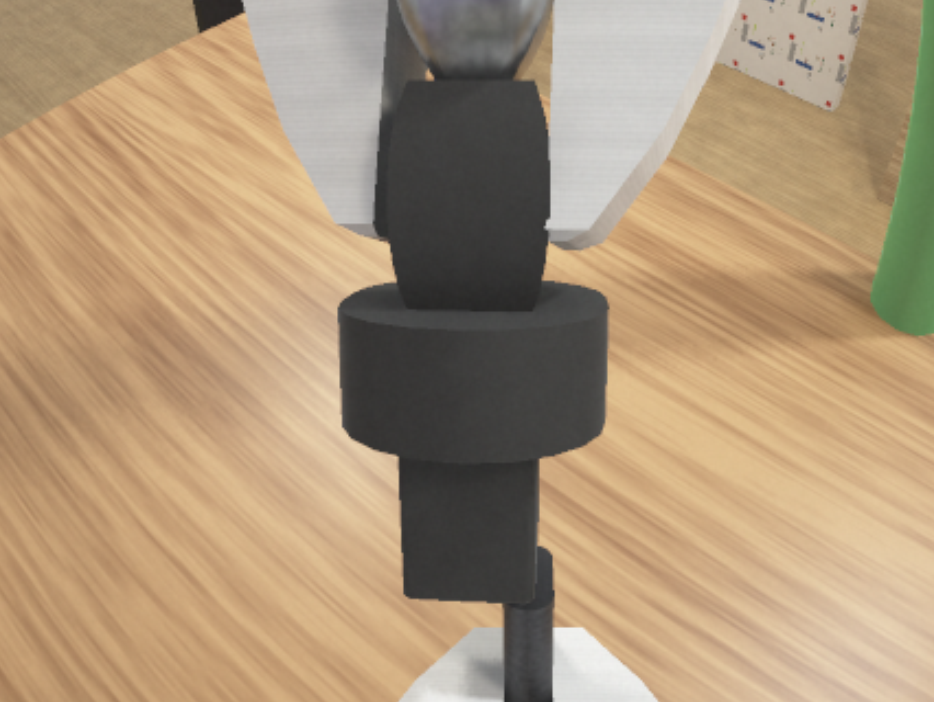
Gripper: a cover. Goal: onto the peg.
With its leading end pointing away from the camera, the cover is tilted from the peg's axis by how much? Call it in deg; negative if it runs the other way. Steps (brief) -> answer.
If it were straight, the cover would be seen about 57° from end-on
It's seen about 63° from end-on
Its rear end leans 63 - 57 = 6° farther from the camera, so its leading end points closer to the camera
Final answer: -6
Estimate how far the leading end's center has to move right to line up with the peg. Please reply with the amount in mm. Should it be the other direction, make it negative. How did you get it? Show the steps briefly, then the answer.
Leading end at [477, 556], peg at [528, 575]
Gap along the axis ≈ 3.6 mm
Pushed straight on, it lands at [478, 584]
Its miss has a component of 50.5 px left
Scale that way ≈ 9.35 px/mm
Offset = 50.5 / 9.35 = 5.4 mm
Final answer: +5.4
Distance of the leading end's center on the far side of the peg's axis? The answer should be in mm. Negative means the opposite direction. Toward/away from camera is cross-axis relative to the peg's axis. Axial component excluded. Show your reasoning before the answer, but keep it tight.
Leading end at [477, 556], peg at [528, 575]
Gap along the axis ≈ 3.6 mm
Pushed straight on, it lands at [478, 584]
Its miss has a component of 8.4 px closer to the camera
Scale that way ≈ 5.21 px/mm
Offset = 8.4 / 5.21 = 1.6 mm
Final answer: -1.6
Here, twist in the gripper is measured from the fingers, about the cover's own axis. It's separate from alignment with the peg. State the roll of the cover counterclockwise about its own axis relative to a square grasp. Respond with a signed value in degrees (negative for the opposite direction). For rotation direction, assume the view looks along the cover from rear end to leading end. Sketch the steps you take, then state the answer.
Across its leading end, its midline runs from [418, 554] to [536, 558]
Square in the fingers, that would run from [420, 550] to [535, 562]
So it's rolled about 9° counterclockwise
Final answer: +9
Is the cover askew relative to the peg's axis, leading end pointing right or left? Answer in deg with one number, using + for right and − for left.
-1
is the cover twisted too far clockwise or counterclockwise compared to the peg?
clockwise
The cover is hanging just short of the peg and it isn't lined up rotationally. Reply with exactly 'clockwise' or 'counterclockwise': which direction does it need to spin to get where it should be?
counterclockwise
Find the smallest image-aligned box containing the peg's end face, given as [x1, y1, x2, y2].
[502, 544, 554, 609]
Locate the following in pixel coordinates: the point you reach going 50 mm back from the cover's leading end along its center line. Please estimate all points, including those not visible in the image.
[477, 61]
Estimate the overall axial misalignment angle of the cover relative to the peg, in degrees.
6°
